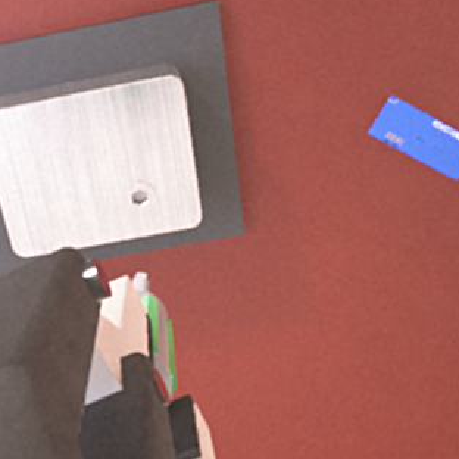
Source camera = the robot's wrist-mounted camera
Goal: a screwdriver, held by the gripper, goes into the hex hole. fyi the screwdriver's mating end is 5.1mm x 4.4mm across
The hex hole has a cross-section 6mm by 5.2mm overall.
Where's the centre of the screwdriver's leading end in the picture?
x=141, y=280
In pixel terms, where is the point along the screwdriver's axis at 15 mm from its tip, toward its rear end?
x=140, y=289
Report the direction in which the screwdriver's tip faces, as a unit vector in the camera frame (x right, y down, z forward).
[0.04, -0.27, 0.96]
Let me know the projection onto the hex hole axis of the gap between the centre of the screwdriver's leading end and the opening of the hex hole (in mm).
80.5
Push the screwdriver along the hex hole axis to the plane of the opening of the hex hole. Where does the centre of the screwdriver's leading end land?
x=137, y=198
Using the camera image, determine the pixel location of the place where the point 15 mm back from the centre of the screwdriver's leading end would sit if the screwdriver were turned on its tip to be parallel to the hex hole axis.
x=142, y=302
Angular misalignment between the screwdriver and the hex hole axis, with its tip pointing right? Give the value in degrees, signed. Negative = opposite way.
1
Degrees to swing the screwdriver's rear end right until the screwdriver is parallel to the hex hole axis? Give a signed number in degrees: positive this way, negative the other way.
1
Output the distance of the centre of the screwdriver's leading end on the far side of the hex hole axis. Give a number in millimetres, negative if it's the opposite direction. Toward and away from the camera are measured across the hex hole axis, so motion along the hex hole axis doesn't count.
0.2
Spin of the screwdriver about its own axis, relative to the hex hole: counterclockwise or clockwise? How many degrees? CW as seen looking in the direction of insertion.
15° counterclockwise
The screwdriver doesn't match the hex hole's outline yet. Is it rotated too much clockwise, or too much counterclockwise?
It's rotated too much counterclockwise.
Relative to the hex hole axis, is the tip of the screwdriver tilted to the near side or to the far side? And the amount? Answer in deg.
13° to the far side
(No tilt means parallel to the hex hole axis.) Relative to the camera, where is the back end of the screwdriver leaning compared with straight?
Toward the camera
